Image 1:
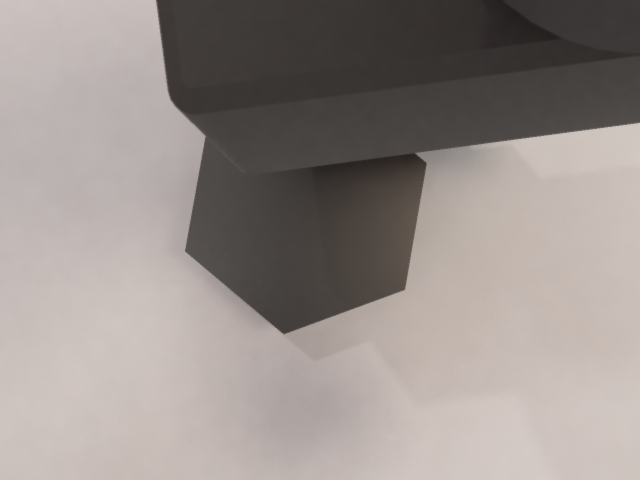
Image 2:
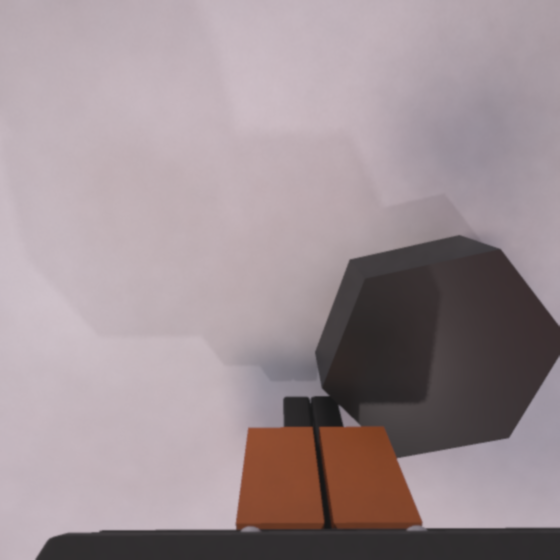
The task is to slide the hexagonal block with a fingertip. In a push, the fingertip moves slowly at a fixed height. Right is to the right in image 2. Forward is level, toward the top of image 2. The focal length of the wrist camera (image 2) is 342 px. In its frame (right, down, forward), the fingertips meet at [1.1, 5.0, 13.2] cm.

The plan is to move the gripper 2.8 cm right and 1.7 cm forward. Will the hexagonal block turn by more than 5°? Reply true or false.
false

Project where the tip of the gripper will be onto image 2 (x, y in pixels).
[385, 371]

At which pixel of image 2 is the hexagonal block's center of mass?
[427, 346]
